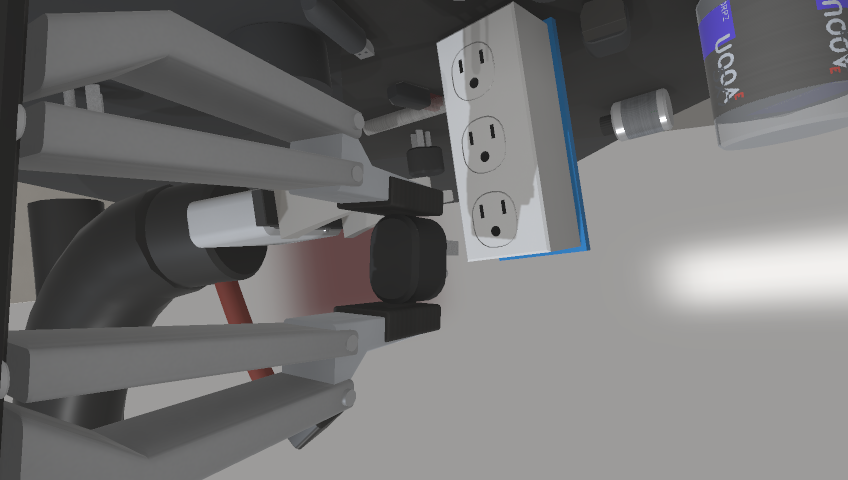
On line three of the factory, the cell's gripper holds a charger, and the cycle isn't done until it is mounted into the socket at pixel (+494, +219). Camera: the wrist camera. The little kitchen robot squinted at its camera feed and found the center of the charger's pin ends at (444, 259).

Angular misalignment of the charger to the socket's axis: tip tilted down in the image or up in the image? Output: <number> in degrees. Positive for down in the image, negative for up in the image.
6

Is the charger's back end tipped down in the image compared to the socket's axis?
No

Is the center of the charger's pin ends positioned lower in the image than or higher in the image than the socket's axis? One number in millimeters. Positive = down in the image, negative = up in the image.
16

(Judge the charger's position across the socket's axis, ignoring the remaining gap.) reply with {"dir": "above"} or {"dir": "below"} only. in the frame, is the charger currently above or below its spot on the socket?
{"dir": "below"}

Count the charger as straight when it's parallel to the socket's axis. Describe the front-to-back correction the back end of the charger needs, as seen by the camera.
Leaning away from the camera

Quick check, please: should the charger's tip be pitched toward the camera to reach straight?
Yes

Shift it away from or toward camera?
Toward

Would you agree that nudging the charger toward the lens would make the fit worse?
No

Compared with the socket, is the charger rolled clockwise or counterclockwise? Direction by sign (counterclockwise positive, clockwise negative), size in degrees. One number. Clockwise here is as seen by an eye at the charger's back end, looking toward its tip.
-7

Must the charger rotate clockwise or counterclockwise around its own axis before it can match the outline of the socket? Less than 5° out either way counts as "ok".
Counterclockwise

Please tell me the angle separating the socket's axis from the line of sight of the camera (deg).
32°

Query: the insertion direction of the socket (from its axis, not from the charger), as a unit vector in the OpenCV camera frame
[0.65, -0.06, 0.76]

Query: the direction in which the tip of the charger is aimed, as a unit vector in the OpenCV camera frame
[0.53, 0.05, 0.85]

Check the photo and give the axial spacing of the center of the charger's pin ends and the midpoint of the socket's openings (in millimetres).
35 mm

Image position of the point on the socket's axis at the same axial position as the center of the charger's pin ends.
(451, 221)

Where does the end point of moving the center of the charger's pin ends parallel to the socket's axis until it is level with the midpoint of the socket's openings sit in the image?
(487, 253)
